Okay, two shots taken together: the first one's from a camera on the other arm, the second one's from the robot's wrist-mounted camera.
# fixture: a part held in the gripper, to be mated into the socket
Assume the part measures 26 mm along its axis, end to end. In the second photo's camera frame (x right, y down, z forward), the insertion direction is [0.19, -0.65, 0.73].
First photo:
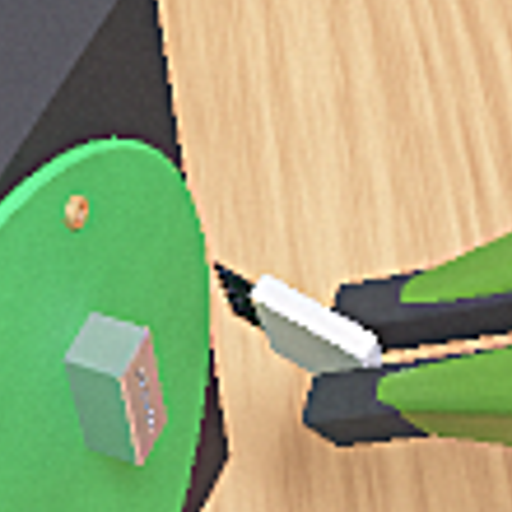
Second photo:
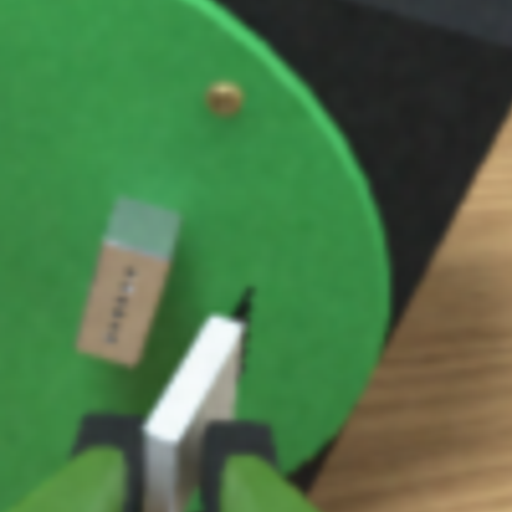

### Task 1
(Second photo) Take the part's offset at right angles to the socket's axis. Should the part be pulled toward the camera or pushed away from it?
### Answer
pushed
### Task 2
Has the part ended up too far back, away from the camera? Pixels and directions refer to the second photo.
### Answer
No
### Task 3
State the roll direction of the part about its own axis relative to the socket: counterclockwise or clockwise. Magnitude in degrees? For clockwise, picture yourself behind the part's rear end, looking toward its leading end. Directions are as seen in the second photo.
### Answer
11 degrees counterclockwise
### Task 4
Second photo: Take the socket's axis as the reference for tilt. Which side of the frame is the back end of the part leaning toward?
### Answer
Left
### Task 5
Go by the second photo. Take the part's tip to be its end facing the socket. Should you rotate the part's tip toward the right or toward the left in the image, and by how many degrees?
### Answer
Toward the left, 14°
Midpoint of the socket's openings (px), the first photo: (146, 399)
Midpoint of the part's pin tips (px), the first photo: (223, 287)
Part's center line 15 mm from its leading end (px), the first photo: (313, 338)
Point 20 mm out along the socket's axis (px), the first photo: (283, 442)
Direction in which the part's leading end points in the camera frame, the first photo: [-0.83, -0.46, 0.31]
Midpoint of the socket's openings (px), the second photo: (120, 307)
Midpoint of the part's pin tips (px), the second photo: (246, 328)
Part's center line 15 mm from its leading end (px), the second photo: (197, 415)
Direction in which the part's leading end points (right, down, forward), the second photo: [0.41, -0.58, 0.70]
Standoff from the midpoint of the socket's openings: 5 mm
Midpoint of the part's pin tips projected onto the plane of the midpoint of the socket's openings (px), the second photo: (252, 296)
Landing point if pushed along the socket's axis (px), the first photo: (186, 276)
